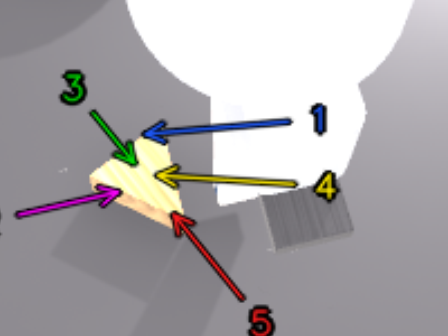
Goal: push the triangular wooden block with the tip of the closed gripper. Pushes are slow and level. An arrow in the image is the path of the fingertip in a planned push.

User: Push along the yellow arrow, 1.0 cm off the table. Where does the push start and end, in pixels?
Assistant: From (294, 184) to (158, 175)

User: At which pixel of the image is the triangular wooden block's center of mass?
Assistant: (145, 179)

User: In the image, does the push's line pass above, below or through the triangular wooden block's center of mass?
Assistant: Through it

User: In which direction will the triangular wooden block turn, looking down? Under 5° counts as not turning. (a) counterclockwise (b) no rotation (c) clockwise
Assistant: b
